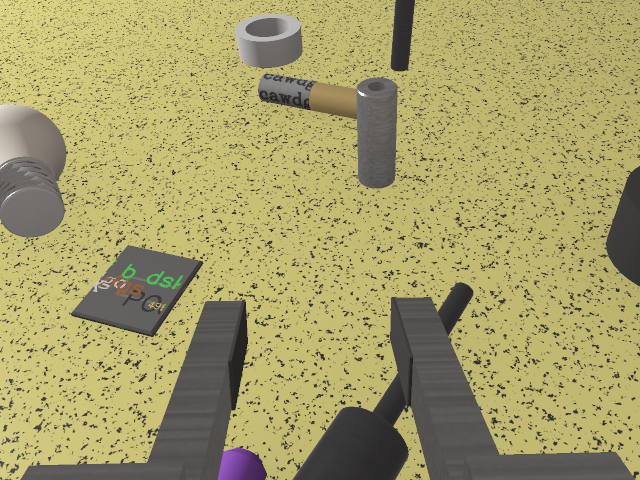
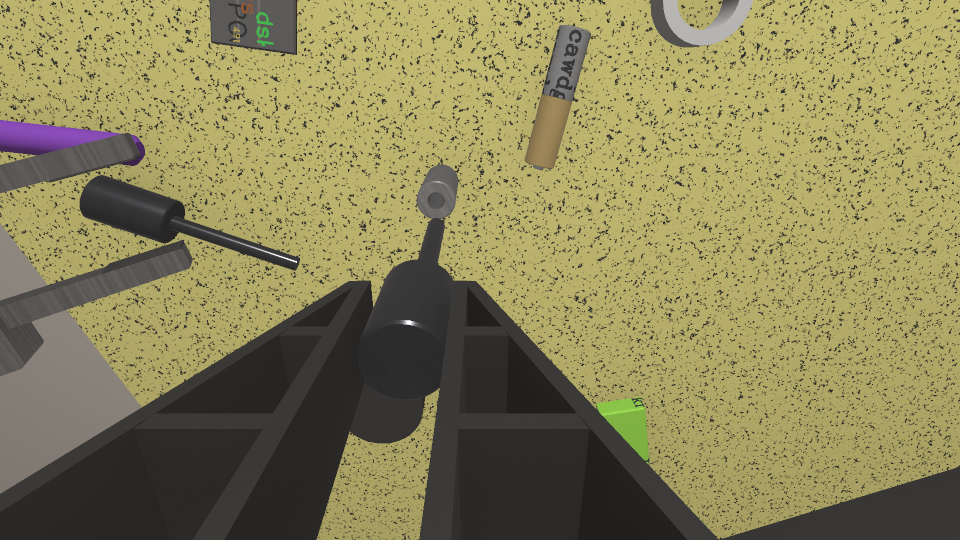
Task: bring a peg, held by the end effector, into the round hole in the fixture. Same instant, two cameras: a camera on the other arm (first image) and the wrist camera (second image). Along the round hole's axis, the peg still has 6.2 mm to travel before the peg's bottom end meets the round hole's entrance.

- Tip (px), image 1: x=399, y=67
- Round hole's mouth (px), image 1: x=377, y=86
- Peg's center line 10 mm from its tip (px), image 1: x=402, y=32
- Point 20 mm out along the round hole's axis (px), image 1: x=377, y=17
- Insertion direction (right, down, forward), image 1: [0.05, 0.74, 0.67]
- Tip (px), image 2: x=436, y=226
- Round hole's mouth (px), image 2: x=436, y=200
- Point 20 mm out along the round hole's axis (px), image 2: x=431, y=217
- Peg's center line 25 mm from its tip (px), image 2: x=428, y=258
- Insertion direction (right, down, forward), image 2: [-0.02, -0.35, 0.94]
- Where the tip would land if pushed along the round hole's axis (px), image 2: x=437, y=220
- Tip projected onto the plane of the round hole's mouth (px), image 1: x=398, y=87
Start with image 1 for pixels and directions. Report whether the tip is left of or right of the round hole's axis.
Right
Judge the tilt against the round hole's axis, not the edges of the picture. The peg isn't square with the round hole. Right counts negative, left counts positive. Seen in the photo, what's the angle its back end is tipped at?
-3°
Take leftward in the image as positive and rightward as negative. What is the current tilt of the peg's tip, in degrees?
3°
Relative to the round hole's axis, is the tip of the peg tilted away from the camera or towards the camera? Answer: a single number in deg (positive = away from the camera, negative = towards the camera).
+1
